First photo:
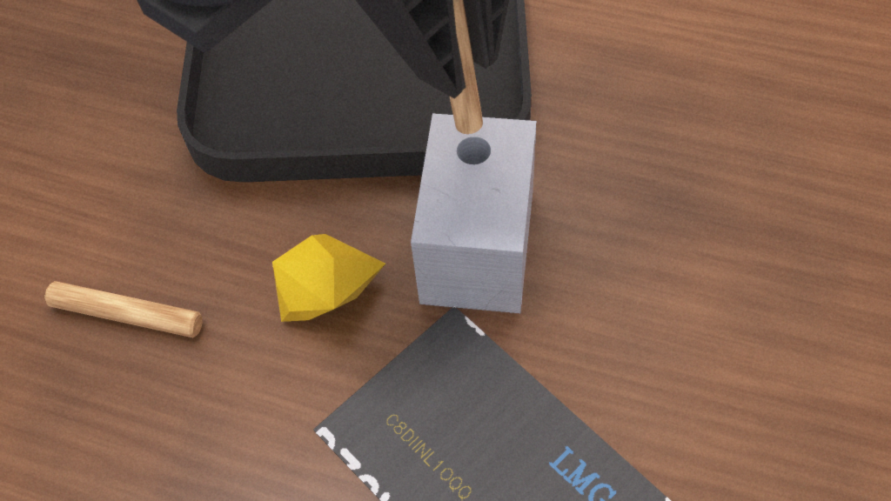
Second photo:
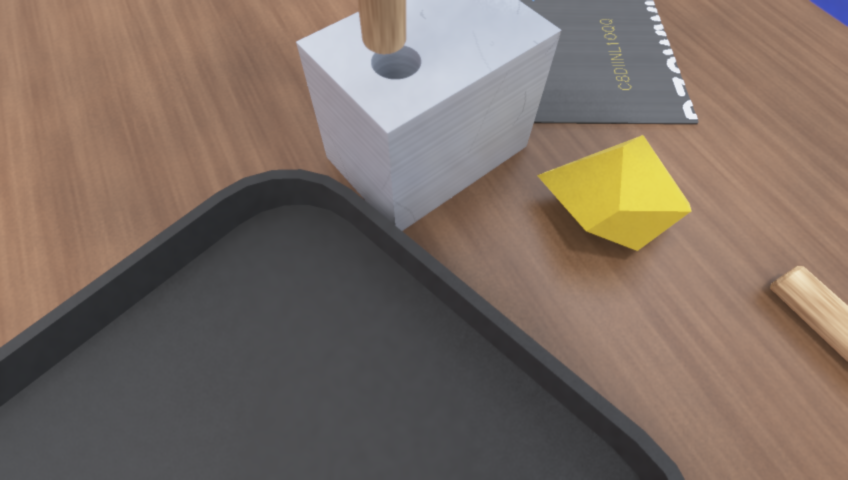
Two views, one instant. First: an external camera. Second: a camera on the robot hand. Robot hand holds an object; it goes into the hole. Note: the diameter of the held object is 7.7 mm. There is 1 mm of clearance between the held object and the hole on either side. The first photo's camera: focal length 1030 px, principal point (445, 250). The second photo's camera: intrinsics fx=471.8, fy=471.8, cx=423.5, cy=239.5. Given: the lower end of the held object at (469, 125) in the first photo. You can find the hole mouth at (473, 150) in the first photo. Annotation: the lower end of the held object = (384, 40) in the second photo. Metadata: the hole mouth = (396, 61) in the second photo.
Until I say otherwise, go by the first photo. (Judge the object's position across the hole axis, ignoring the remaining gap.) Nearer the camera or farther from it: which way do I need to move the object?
Nearer the camera.
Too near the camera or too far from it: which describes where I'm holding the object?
Too far from it.
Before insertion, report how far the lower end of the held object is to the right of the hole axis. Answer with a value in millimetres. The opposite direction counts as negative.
-1
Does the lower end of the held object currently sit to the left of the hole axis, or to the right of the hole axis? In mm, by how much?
1 mm left
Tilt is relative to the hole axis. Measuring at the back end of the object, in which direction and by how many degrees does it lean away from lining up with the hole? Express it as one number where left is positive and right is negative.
+5°
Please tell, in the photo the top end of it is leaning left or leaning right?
left
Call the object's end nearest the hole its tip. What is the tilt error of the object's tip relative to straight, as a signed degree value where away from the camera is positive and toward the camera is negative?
-4°
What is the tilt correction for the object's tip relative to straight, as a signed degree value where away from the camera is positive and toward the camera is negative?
+4°
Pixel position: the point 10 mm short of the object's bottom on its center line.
(464, 100)
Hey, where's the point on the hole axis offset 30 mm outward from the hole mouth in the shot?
(471, 80)
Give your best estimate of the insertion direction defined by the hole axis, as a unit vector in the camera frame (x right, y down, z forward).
[0.05, 0.51, 0.86]
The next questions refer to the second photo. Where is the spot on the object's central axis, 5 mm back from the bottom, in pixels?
(382, 16)
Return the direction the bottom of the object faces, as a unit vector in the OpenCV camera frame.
[-0.03, 0.38, 0.93]
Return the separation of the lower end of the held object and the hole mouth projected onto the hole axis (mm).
7
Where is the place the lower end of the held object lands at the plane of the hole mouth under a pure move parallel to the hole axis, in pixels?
(386, 73)
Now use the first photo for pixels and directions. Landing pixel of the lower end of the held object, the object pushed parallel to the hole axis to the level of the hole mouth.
(470, 141)
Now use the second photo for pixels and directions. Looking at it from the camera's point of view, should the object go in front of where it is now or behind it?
behind
